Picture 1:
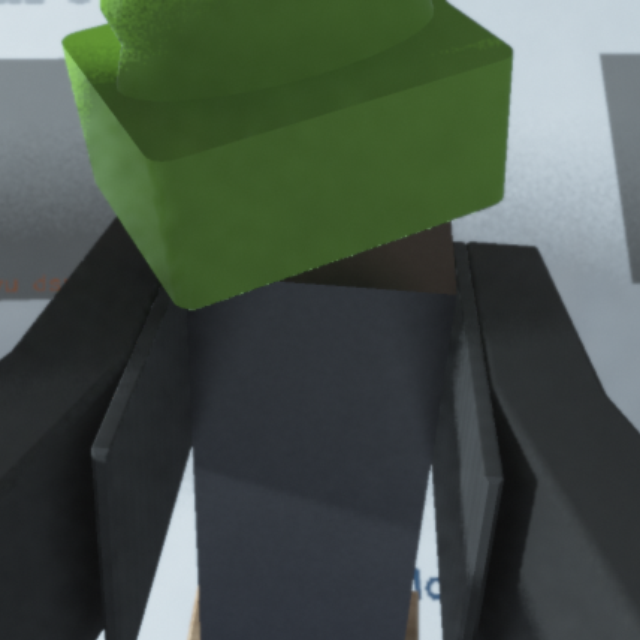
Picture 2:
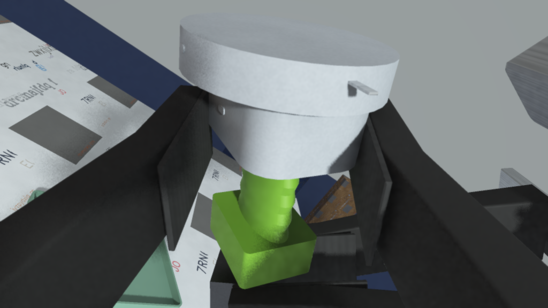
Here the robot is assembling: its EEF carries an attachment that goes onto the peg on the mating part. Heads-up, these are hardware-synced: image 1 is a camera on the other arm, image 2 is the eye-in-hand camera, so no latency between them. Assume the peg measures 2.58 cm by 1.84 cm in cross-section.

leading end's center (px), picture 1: (294, 188)
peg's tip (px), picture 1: (326, 235)
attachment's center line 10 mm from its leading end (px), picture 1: (284, 88)
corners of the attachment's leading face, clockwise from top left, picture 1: (90, 176), (381, 88), (511, 202), (181, 317)
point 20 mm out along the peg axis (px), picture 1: (337, 37)
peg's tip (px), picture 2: (243, 259)
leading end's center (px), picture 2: (257, 247)
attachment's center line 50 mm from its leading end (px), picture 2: (277, 112)
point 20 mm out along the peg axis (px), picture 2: (244, 210)
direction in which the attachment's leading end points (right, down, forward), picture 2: [-0.14, 0.88, 0.45]
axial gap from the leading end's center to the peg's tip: 7.6 mm
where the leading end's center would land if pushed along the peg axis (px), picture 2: (256, 266)
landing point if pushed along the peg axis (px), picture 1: (291, 260)
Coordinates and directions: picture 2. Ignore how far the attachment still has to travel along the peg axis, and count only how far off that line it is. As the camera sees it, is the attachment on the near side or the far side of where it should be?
the near side
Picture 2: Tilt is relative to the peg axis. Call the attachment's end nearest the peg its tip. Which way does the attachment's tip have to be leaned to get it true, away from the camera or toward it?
Toward
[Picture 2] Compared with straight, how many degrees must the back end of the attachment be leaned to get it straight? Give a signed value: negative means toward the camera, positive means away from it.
+6°
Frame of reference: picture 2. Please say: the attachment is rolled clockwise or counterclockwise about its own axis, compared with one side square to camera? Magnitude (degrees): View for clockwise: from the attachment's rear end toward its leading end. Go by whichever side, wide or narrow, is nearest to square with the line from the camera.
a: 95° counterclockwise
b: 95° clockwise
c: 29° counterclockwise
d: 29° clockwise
c
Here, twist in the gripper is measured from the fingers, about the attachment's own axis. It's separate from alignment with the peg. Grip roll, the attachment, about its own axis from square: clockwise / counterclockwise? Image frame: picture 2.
counterclockwise
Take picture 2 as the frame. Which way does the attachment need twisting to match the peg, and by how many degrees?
Clockwise, 30°
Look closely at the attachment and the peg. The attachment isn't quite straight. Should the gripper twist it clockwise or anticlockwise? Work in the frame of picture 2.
clockwise
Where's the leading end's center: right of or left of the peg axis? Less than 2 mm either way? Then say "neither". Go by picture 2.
right
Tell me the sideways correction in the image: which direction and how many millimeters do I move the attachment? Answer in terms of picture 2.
Left, 4.8 mm
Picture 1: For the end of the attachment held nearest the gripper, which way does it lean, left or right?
left
